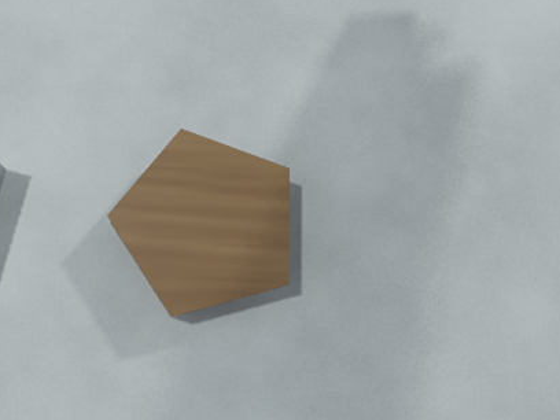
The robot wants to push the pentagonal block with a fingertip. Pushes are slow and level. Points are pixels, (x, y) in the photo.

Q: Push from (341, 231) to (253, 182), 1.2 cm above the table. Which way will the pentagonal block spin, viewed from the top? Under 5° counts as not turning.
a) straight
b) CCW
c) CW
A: b
